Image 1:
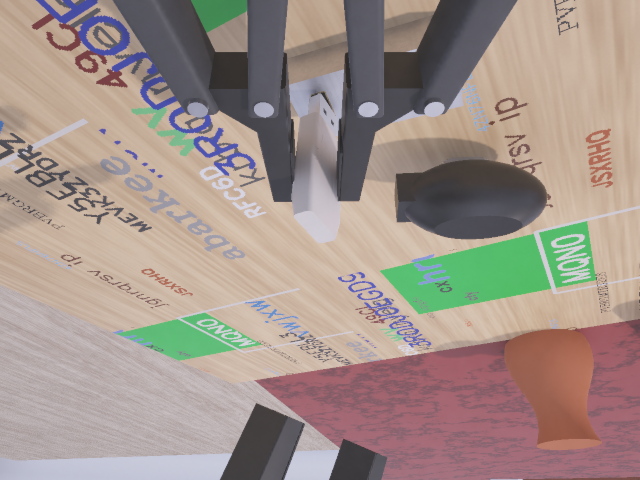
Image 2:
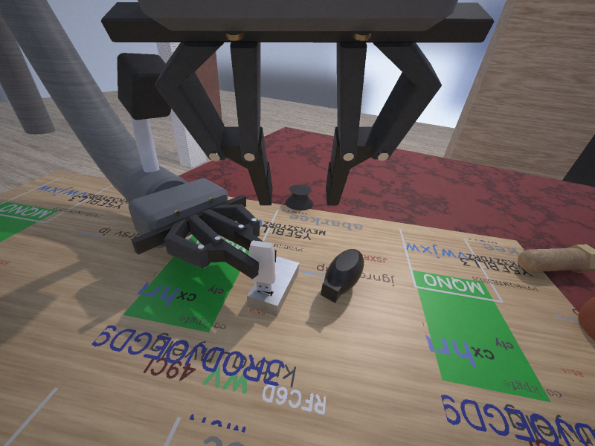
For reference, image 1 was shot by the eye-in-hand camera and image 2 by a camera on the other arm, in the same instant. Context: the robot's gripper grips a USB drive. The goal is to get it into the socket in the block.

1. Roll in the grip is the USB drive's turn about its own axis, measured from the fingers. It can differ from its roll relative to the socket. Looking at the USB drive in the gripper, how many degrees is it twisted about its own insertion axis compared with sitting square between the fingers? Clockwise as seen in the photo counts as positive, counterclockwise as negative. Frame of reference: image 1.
-29°
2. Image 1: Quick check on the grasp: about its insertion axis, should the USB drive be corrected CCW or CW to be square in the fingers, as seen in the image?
CW
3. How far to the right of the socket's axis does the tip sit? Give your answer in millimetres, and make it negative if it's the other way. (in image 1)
0.0
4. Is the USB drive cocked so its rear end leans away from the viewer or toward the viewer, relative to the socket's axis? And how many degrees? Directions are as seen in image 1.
1° toward
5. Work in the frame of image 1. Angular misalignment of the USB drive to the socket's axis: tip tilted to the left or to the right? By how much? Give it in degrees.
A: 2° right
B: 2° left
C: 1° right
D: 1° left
A
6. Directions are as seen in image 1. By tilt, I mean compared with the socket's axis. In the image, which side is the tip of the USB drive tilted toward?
Right
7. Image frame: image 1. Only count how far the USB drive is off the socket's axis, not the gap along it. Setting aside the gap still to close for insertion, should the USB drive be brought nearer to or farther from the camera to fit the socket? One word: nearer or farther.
farther
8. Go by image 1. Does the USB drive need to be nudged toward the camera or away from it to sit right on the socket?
Away from it
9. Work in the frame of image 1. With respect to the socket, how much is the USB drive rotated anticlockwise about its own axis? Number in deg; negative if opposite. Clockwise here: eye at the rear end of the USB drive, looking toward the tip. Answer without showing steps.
9
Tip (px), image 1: [323, 107]
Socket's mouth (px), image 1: [323, 107]
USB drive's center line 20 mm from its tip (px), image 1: [320, 151]
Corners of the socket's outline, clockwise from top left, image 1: [310, 95], [324, 91], [335, 118], [322, 121]
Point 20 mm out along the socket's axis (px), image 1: [322, 150]
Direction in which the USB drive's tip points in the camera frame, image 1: [0.05, -0.83, 0.55]
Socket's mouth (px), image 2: [265, 291]
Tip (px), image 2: [264, 289]
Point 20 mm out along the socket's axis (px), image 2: [265, 275]
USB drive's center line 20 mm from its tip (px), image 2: [263, 272]
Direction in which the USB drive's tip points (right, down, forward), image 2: [-0.04, 0.81, 0.58]
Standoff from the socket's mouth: 2.0 mm
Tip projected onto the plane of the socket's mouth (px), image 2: [264, 290]
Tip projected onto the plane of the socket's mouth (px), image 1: [323, 103]
